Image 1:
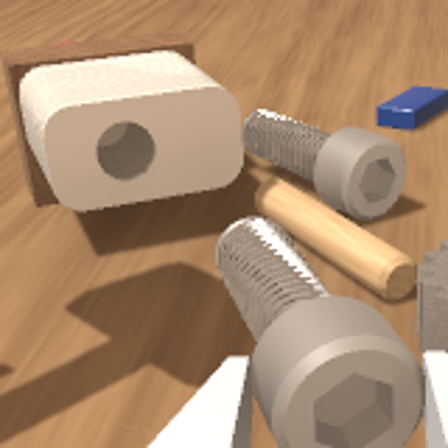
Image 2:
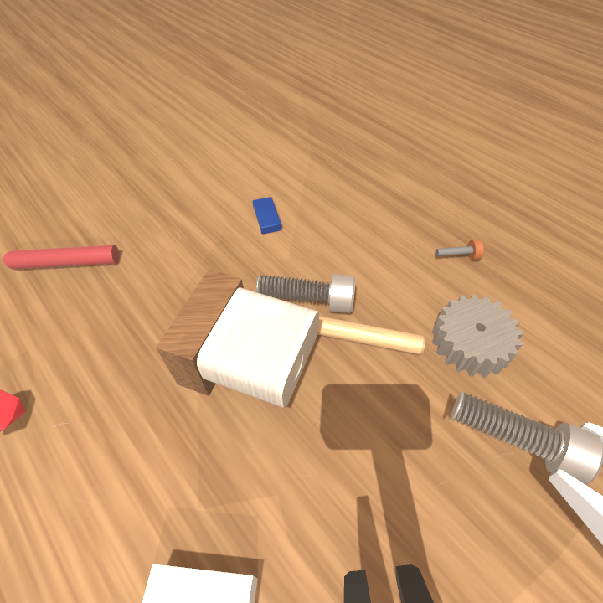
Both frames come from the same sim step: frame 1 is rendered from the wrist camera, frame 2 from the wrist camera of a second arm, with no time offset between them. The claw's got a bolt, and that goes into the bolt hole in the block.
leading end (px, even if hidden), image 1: (251, 251)
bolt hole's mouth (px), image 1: (126, 151)
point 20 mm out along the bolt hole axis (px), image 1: (143, 173)
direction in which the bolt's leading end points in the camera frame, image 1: [-0.29, -0.50, 0.82]
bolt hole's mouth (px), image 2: (298, 367)
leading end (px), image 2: (456, 404)
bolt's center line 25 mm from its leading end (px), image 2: (506, 425)
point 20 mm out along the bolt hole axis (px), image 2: (333, 379)
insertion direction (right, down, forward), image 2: [-0.93, -0.28, 0.21]
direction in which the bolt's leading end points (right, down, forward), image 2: [-0.90, -0.35, 0.26]
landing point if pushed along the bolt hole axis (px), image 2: (303, 354)
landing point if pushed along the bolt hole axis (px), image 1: (152, 140)

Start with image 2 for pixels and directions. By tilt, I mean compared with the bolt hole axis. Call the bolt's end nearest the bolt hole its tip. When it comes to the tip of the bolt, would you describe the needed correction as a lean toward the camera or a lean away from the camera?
Toward

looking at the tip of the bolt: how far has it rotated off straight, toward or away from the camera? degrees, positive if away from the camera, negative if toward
+2°

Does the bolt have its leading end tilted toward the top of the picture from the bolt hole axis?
yes

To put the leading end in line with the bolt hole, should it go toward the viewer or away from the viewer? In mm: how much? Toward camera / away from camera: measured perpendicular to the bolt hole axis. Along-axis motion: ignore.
1.5 mm toward

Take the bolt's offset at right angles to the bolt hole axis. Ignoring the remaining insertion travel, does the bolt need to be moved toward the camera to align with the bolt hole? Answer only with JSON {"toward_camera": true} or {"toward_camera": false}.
{"toward_camera": true}

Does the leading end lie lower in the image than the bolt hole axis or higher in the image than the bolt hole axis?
higher

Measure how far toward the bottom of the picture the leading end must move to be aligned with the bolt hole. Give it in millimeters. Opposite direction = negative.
7.8
